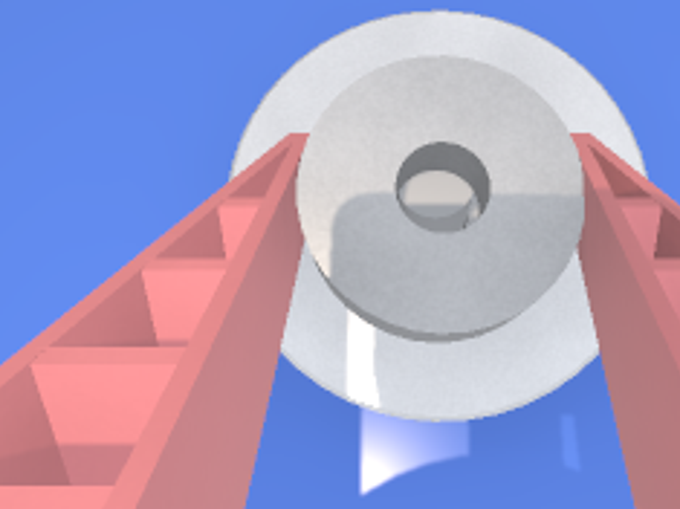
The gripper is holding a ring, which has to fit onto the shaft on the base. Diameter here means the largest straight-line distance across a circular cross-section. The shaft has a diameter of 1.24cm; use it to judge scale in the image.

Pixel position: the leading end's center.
[436, 211]
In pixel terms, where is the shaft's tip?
[435, 179]
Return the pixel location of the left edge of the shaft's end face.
[395, 175]
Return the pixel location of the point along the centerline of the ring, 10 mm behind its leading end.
[441, 192]
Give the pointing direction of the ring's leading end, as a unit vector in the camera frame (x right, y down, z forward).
[-0.07, 0.29, 0.95]
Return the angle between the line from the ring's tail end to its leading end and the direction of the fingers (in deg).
46°
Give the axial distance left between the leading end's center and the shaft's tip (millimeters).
1 mm
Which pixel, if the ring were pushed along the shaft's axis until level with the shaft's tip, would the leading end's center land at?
[436, 212]
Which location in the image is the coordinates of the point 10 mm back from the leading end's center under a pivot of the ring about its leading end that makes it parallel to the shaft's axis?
[439, 192]
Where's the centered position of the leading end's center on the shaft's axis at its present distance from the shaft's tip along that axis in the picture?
[435, 177]
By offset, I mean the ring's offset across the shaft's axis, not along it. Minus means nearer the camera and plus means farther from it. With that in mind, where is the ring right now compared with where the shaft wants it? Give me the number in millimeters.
-5 mm
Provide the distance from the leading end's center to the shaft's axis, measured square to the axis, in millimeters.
5 mm
